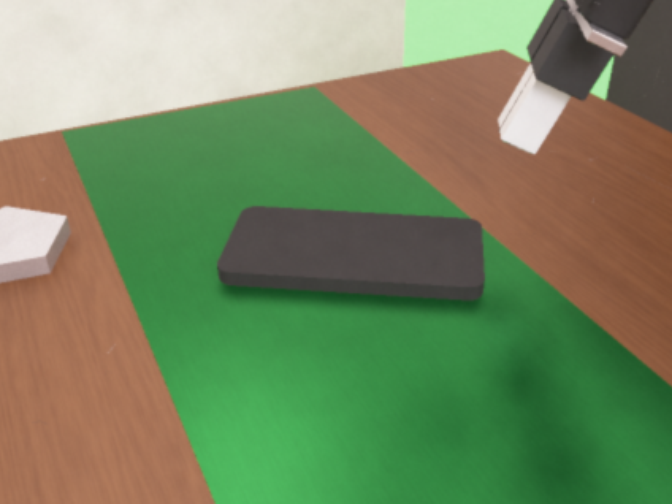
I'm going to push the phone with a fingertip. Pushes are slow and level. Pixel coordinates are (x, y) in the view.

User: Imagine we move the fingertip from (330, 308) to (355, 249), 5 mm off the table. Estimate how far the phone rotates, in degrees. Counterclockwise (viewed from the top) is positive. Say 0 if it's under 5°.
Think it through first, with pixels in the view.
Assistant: In the view, it goes mostly up.
The center of mass is at (355, 249).
The push's line passes through the center of mass.
Pushing up, through the center of mass, slides it with almost no turn.
Answer: 0
